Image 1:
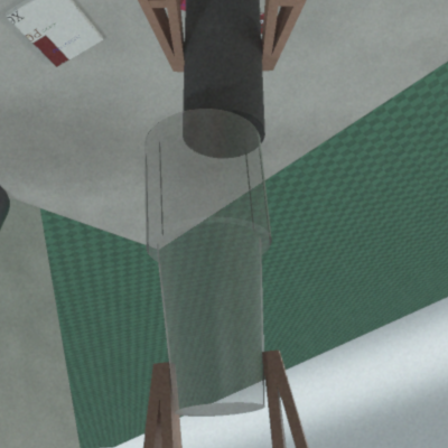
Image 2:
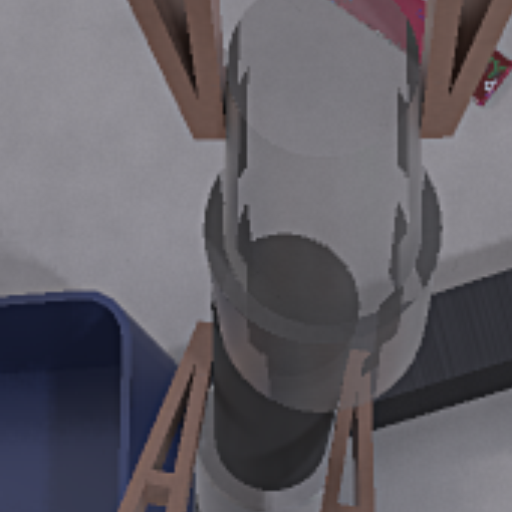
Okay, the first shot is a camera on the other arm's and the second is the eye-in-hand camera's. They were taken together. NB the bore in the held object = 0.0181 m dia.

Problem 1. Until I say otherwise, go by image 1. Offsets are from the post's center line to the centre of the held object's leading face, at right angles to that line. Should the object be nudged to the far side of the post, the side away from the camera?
Yes
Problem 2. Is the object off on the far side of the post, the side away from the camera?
No
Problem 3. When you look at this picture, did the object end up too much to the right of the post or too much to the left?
left
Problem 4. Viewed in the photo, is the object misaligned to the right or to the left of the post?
Left
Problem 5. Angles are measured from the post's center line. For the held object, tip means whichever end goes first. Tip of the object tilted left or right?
Left
